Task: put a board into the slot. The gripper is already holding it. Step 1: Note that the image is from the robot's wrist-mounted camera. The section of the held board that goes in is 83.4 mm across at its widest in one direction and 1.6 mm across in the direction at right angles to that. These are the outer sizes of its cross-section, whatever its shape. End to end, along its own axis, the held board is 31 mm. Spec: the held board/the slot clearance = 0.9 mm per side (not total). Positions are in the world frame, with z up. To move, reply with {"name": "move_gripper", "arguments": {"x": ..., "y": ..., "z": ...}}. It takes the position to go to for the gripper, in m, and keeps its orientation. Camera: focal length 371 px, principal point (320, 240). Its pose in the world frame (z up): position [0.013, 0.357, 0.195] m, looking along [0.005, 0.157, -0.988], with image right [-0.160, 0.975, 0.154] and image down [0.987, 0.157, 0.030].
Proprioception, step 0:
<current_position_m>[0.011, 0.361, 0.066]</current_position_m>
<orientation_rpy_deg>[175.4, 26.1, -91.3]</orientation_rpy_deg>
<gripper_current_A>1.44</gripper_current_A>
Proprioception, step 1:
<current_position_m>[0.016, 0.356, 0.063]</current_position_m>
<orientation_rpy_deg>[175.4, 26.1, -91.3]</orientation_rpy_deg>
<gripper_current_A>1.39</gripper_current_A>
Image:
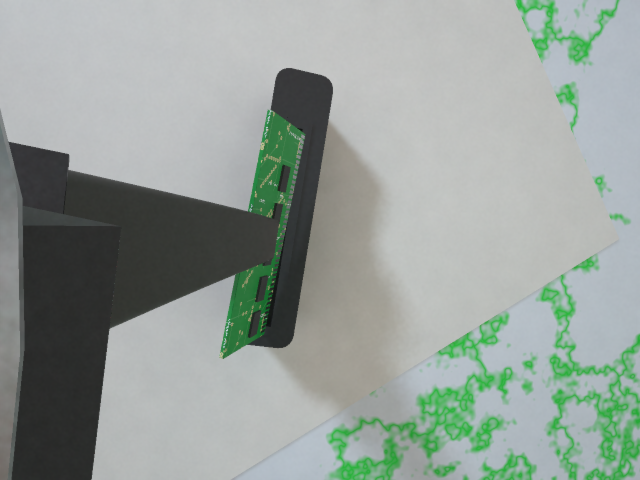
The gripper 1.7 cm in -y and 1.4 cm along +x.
{"name": "move_gripper", "arguments": {"x": 0.030, "y": 0.339, "z": 0.063}}
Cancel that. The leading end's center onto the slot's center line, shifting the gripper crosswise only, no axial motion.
{"name": "move_gripper", "arguments": {"x": 0.012, "y": 0.356, "z": 0.063}}
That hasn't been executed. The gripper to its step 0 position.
{"name": "move_gripper", "arguments": {"x": 0.011, "y": 0.361, "z": 0.066}}
